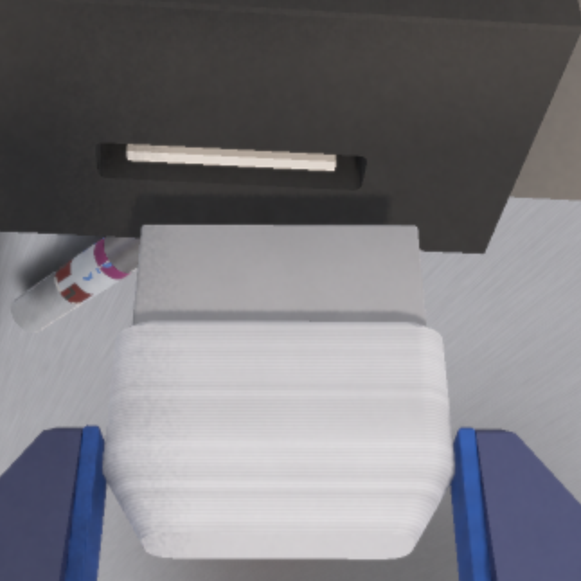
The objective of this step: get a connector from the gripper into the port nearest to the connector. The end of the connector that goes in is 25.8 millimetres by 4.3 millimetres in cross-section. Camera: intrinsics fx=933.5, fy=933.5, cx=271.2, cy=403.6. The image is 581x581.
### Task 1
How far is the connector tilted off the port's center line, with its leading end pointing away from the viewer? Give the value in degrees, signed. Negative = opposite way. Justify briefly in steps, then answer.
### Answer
If it were straight, the connector would be seen about 52° from end-on
It's seen about 51° from end-on
Its tail end leans 52 - 51 = 1° toward the viewer, so its leading end points away from the viewer
Final answer: 1
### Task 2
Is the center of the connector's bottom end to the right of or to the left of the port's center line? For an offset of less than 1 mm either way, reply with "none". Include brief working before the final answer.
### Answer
Leading end at [279, 238], port at [231, 167]
Gap along the axis ≈ 8.3 mm
Pushed straight in, it lands at [279, 170]
Its miss has a component of 48.4 px to the right
Scale that way ≈ 10.11 px/mm
Offset = 48.4 / 10.11 = 4.8 mm
Final answer: right
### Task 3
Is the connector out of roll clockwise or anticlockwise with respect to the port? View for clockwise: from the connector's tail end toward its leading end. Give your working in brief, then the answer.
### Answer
Across its leading end, its midline runs from [143, 237] to [415, 238]
Matched to the port, that would run from [143, 231] to [413, 244]
So it's rolled about 4° anticlockwise
Final answer: anticlockwise
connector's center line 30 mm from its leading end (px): [278, 535]
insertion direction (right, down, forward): [0.01, -0.88, 0.47]
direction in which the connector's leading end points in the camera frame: [0.01, -0.87, 0.49]
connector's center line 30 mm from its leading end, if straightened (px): [277, 538]
